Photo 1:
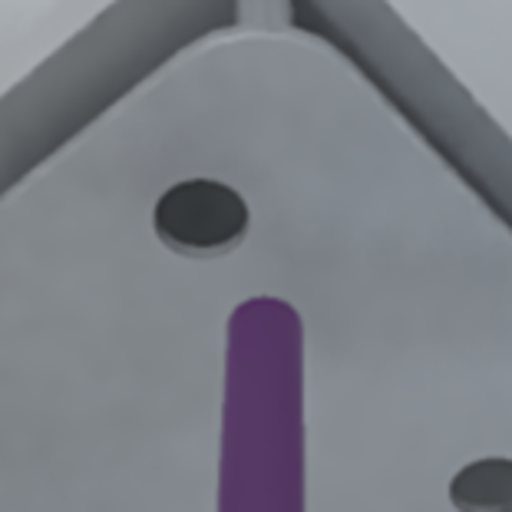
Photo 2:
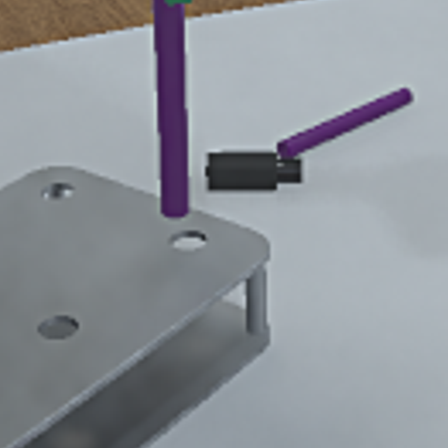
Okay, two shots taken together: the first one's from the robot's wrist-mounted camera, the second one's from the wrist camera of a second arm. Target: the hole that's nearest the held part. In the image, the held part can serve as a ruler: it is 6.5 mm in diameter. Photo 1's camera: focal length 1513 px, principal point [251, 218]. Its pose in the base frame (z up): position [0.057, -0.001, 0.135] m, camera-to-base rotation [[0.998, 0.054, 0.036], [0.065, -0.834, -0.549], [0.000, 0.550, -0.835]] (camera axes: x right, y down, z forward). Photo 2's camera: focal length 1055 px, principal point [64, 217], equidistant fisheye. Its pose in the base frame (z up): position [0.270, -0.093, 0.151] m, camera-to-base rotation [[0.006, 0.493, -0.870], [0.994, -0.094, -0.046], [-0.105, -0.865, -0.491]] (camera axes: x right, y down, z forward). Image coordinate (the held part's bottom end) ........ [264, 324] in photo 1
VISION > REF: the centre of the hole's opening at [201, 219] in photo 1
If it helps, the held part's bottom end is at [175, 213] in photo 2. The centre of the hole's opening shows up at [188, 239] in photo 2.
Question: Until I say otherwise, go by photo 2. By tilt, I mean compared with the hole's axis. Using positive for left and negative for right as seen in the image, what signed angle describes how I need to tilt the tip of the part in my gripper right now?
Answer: -2°
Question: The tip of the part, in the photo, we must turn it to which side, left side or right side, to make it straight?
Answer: right
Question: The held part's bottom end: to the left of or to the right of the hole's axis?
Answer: Left
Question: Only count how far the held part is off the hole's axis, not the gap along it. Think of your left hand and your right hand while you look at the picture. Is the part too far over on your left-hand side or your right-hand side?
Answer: It's too far over on the left-hand side.
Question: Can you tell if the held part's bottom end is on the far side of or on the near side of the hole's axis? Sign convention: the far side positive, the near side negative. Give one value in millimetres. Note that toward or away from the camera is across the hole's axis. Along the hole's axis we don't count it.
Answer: -6.0
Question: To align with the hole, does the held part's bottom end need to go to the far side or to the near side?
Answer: Far side
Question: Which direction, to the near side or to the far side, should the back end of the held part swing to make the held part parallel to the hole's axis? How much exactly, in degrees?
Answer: Near side, 1°
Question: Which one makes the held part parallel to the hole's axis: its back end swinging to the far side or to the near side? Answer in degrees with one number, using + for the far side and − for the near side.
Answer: -1
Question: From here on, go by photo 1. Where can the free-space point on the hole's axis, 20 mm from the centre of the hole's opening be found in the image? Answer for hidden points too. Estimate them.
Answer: [194, 360]
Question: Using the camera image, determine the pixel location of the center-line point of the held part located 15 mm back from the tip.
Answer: [262, 438]
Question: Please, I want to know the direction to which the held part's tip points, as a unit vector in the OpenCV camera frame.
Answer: [0.02, -0.52, 0.85]
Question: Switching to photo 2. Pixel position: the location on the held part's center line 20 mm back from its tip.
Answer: [172, 133]
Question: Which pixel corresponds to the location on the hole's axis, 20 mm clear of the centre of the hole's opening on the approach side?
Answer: [184, 165]
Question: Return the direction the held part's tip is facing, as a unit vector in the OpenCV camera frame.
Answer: [0.07, 0.88, 0.47]
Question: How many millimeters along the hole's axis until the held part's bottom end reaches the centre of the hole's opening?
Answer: 11.0 mm
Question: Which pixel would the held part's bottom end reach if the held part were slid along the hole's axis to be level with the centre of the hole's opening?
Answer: [177, 253]
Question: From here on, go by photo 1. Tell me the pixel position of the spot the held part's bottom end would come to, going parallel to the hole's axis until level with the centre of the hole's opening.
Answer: [264, 251]
